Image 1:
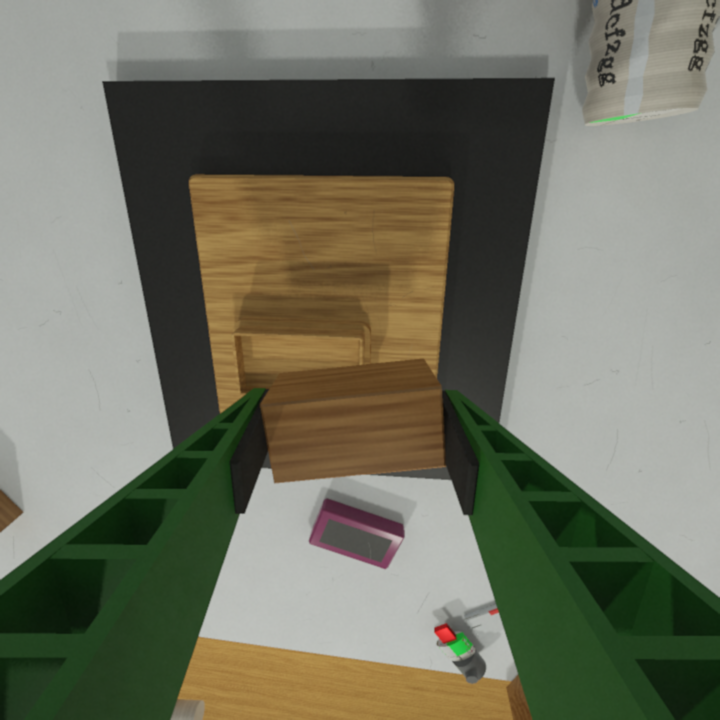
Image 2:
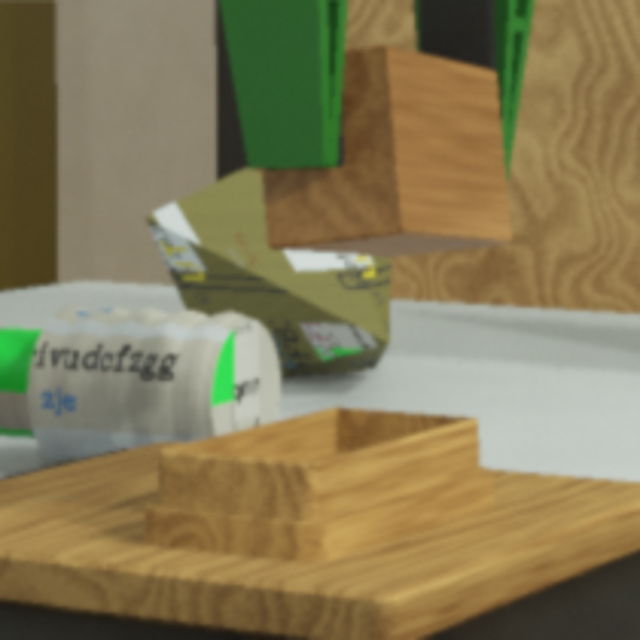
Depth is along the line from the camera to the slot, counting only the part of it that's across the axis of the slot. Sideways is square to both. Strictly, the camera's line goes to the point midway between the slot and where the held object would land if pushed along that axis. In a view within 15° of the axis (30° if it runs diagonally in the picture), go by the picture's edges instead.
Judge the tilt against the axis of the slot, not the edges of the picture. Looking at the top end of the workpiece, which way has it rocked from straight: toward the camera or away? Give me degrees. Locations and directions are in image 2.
Away from the camera, 8.8°
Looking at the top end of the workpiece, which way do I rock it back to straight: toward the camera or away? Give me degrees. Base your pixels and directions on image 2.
Toward the camera, 8.8°
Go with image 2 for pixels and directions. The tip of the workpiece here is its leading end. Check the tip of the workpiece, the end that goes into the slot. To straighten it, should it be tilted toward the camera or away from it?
Away from it
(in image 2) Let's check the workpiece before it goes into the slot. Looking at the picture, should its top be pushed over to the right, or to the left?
Right
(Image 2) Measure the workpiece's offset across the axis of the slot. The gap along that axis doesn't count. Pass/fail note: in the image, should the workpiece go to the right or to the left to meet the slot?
To the left
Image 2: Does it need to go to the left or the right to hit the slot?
left
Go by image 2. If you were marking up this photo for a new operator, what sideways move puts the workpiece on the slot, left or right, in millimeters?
Left, 10.6 mm
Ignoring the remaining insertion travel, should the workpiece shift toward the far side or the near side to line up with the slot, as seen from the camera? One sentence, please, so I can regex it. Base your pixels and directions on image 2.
It should shift toward the near side.
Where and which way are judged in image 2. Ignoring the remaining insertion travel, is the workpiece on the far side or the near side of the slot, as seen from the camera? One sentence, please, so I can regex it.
It is on the far side.
